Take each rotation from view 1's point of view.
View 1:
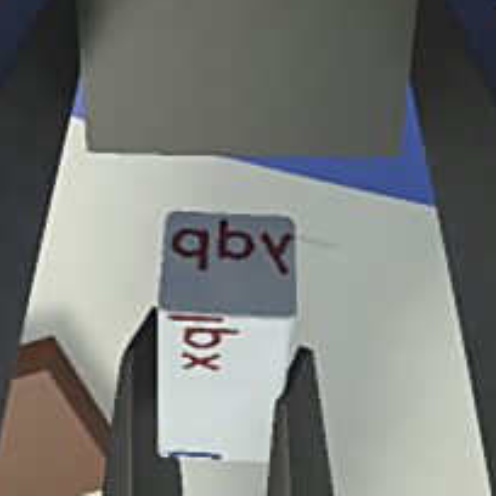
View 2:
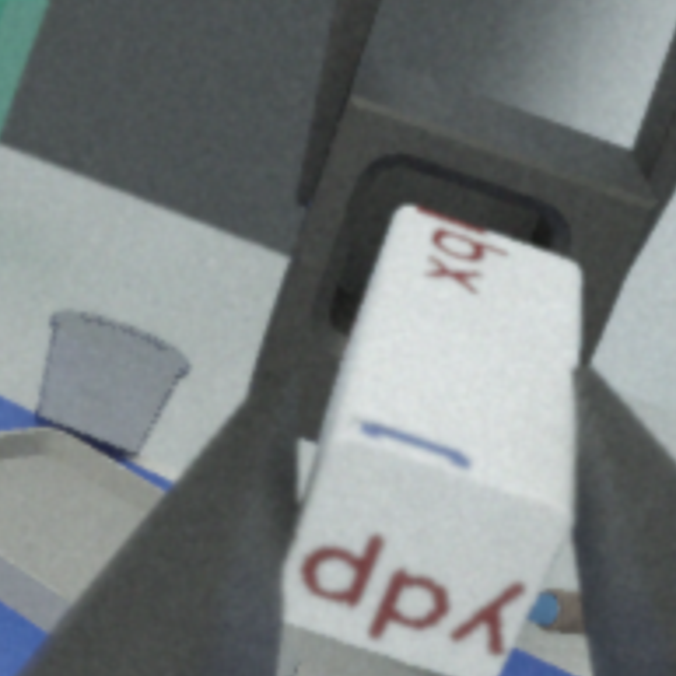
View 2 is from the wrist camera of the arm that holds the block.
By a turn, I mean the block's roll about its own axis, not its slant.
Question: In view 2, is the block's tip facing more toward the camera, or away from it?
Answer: Away
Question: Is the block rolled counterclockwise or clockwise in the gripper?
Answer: Counterclockwise
